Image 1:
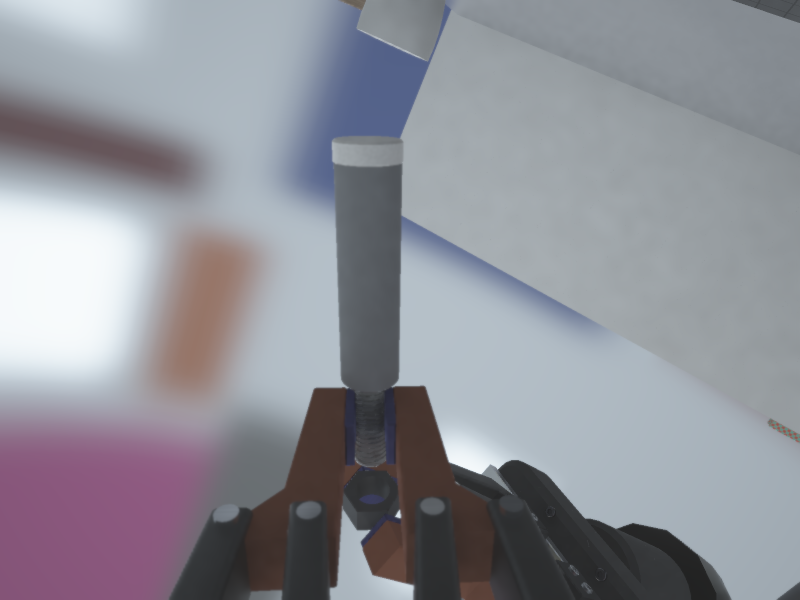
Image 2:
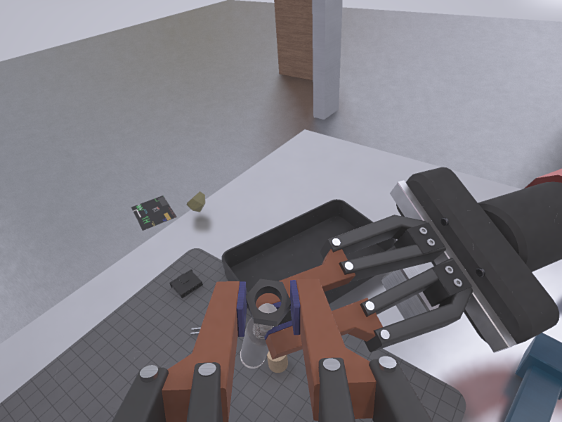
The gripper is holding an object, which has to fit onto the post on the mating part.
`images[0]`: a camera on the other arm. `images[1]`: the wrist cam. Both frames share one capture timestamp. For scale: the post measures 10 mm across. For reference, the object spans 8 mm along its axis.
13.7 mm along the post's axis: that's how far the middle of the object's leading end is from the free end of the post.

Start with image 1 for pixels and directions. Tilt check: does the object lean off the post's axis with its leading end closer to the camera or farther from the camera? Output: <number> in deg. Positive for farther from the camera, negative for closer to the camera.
-7
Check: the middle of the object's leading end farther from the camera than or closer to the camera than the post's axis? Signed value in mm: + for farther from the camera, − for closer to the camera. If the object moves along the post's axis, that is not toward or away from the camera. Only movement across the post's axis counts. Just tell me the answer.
1.3
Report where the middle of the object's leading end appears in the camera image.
[372, 489]
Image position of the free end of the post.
[370, 456]
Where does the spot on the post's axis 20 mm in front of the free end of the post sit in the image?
[371, 508]
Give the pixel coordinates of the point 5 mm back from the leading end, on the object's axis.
[372, 500]
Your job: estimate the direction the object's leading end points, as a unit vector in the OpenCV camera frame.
[0.04, -0.88, -0.48]
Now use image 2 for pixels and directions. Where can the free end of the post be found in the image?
[267, 313]
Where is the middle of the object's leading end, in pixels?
[268, 305]
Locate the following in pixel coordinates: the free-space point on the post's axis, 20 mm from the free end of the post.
[272, 298]
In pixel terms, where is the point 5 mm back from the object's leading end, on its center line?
[268, 302]
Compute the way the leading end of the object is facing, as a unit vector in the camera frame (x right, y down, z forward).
[-0.02, 0.52, 0.86]
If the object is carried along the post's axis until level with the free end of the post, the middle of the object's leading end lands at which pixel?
[265, 315]
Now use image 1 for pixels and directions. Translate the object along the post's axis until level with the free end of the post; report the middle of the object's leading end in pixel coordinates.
[372, 454]
